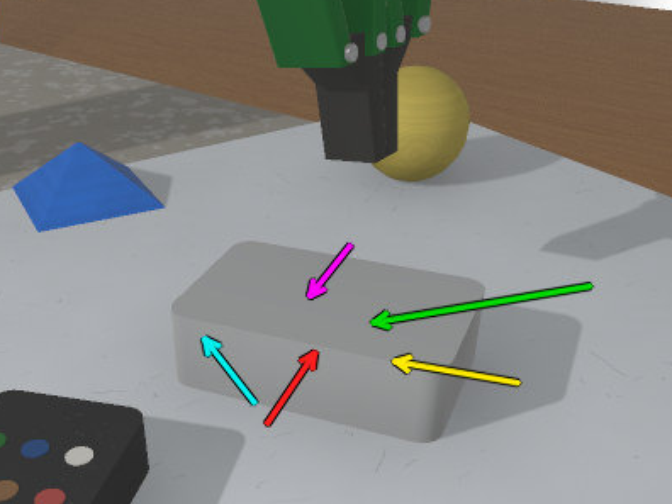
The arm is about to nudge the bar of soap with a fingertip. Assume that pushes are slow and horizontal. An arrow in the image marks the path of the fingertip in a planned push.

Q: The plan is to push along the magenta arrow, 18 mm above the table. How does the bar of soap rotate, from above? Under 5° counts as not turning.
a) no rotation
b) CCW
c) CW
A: b
